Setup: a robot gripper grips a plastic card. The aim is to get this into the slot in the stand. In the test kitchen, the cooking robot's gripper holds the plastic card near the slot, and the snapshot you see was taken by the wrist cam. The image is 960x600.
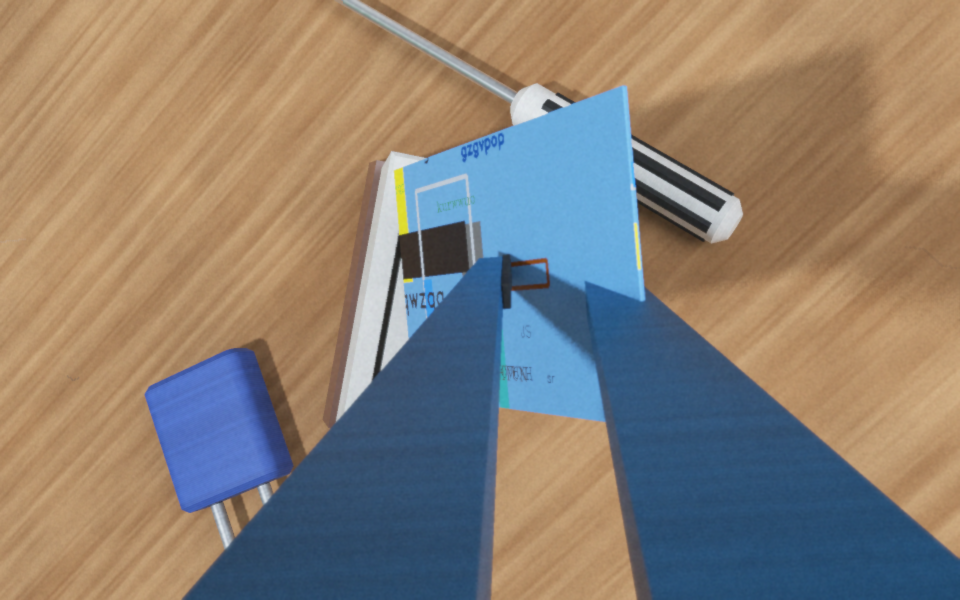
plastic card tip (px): (404, 283)
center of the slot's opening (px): (389, 303)
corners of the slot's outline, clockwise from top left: (404, 201), (411, 203), (374, 403), (367, 402)
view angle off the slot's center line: 5°
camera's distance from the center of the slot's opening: 24.0 cm
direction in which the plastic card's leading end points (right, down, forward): [-0.50, 0.03, 0.86]
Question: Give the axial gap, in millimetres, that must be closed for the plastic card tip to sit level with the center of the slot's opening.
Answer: Can't tell exactly when looking along the axis: roughly 2 to 27 mm. A side view would settle it.
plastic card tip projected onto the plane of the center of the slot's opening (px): (397, 280)
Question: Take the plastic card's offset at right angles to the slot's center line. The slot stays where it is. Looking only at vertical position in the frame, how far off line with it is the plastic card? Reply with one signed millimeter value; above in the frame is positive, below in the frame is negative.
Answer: +6.1 mm
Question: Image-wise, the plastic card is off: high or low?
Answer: High
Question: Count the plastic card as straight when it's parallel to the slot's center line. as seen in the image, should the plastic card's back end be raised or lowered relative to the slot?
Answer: it should be lowered.
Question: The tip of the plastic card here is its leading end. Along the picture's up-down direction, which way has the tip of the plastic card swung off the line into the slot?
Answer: Downward
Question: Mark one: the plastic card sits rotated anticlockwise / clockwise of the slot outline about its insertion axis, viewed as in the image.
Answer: anticlockwise
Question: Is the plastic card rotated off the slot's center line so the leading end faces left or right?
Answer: left
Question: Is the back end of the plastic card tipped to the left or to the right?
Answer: right
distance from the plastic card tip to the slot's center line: 6.5 mm
